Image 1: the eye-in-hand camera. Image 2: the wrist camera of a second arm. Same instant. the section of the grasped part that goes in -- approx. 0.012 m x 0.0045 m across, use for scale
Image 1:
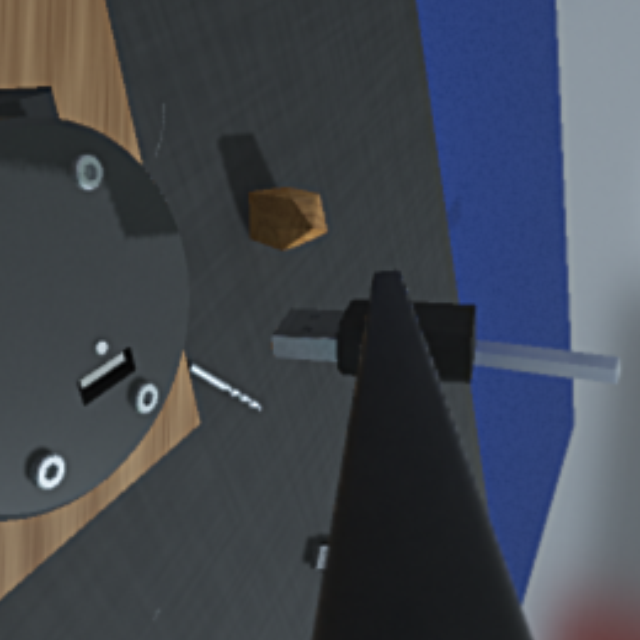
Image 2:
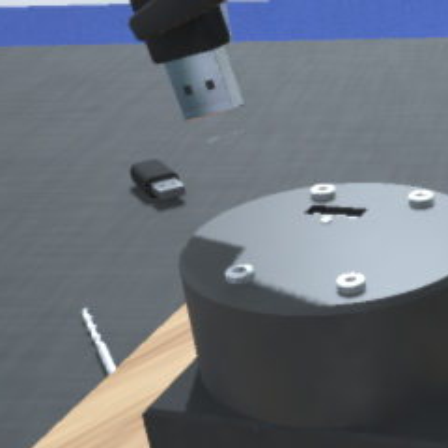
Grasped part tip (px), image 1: [282, 332]
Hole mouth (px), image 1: [107, 375]
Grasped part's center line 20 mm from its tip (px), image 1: [389, 338]
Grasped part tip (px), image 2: [214, 113]
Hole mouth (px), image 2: [335, 211]
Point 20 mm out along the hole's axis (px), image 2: [324, 114]
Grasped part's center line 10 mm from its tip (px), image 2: [196, 63]
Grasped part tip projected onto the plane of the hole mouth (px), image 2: [229, 200]
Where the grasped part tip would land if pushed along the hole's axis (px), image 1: [201, 321]

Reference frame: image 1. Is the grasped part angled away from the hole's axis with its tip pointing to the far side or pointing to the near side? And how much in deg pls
14° to the near side

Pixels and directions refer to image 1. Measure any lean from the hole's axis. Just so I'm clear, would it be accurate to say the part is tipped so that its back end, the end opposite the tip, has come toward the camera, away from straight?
No

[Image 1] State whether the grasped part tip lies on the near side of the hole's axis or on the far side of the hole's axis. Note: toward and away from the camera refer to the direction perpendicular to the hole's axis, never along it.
Far side

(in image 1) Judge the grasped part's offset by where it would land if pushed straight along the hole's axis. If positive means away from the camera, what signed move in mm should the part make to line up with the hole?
-22 mm

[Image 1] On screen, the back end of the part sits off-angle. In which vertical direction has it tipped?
Up

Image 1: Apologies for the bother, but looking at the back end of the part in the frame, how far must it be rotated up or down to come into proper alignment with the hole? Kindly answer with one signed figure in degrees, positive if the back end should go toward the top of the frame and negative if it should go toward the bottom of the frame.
-5°

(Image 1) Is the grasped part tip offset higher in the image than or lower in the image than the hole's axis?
Higher

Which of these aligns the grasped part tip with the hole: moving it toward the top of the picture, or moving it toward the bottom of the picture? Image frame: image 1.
Down

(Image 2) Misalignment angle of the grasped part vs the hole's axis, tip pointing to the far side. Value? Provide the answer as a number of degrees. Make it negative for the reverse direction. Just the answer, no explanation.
-10
